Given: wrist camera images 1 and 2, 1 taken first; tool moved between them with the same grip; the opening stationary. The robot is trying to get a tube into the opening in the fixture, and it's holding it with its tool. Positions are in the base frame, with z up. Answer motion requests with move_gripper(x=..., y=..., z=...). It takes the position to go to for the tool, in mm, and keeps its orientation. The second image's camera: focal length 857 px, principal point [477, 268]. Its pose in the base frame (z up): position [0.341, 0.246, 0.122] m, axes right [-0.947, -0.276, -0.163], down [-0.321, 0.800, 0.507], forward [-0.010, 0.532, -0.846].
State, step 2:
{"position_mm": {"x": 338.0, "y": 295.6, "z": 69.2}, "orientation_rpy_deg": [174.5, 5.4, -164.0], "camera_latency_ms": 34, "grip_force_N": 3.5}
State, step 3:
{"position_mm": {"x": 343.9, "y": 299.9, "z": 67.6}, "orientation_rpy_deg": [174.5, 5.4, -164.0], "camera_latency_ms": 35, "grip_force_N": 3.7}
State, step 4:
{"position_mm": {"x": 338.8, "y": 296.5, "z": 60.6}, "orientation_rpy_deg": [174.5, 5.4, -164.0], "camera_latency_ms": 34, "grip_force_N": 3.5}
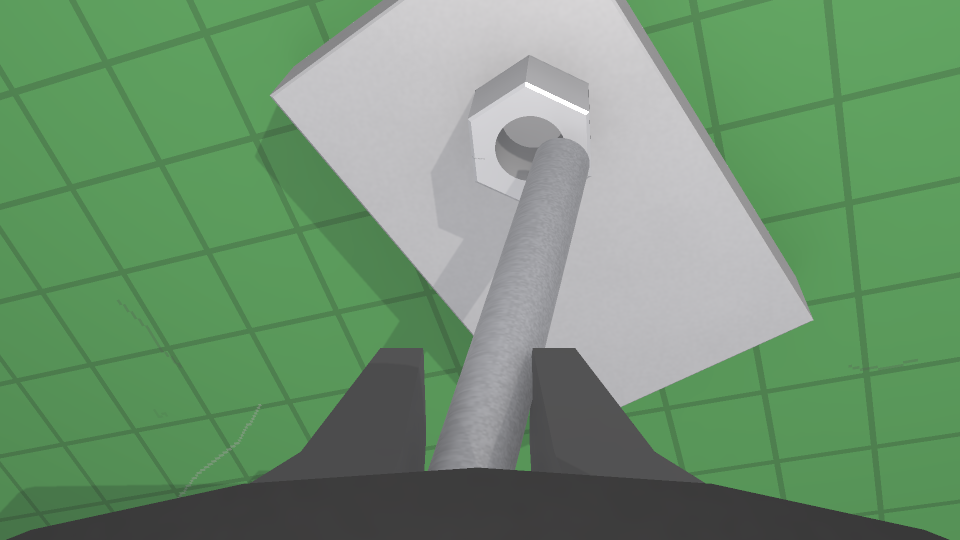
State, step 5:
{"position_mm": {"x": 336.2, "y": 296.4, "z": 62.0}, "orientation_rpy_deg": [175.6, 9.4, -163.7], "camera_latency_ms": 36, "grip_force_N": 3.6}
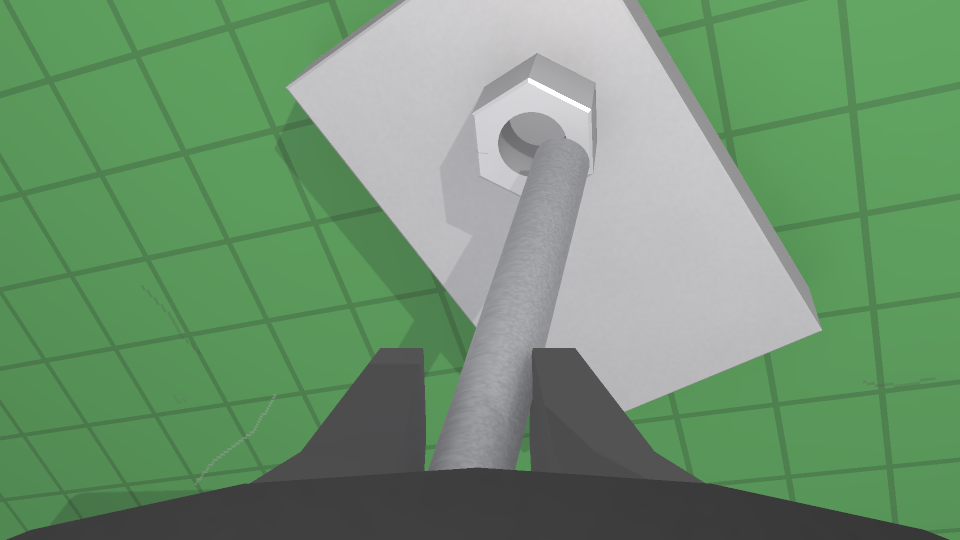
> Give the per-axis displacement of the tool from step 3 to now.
{"x": -7.7, "y": -3.5, "z": -5.6}
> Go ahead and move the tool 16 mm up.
move_gripper(x=336.2, y=296.4, z=78.0)
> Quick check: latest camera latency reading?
36 ms
